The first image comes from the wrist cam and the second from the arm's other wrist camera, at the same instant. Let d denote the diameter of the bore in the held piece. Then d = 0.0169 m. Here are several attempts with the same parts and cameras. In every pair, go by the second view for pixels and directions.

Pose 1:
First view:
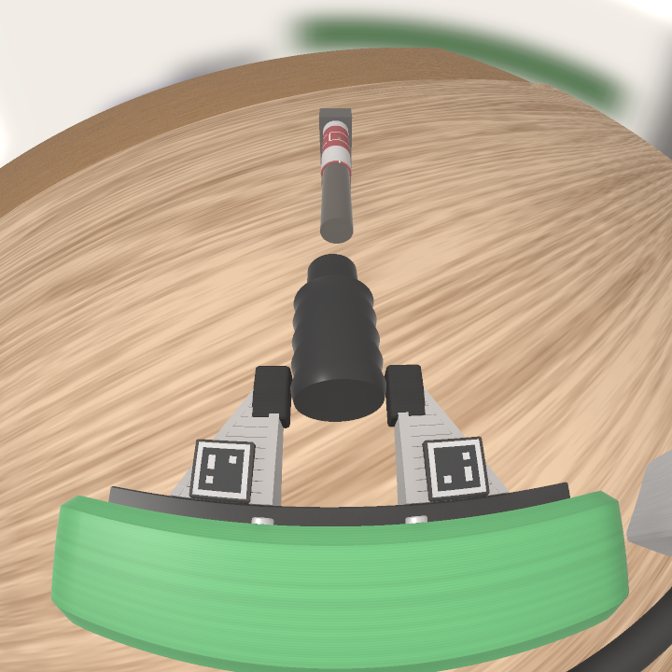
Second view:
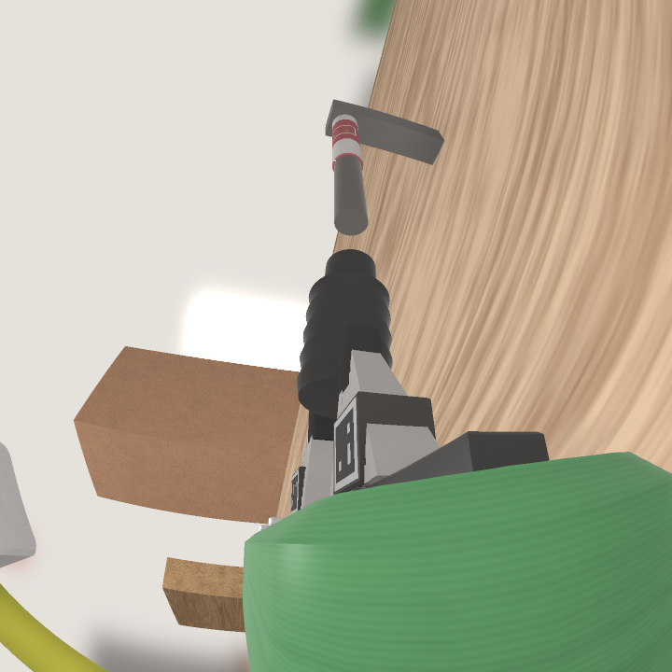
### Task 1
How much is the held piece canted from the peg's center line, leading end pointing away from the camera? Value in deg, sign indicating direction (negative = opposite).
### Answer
4
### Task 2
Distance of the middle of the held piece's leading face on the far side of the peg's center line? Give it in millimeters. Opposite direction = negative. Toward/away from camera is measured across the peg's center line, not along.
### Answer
2
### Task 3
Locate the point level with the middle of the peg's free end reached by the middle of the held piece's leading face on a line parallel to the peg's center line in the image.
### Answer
[348, 225]
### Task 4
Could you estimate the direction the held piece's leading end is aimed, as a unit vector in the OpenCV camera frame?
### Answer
[0.06, -0.79, 0.61]
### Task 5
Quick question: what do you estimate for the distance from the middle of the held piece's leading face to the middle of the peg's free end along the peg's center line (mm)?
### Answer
28

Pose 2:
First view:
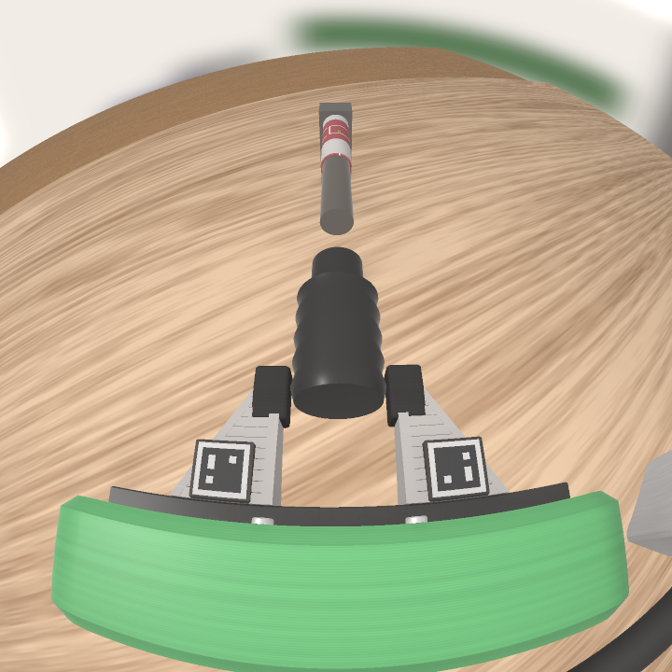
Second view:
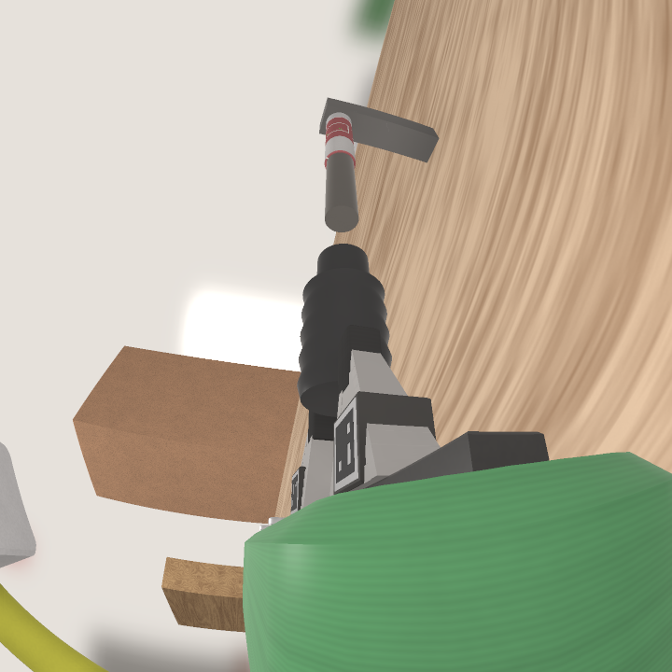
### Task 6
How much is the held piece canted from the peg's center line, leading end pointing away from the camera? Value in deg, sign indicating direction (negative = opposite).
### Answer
0
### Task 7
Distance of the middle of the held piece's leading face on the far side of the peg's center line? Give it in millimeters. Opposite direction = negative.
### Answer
0
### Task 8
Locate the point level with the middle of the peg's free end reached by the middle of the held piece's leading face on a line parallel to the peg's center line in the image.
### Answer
[341, 219]
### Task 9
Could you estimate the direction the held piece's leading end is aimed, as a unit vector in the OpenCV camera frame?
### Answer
[0.00, -0.83, 0.56]
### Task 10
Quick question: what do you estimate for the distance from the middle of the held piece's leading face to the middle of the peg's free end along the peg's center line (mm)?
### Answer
29
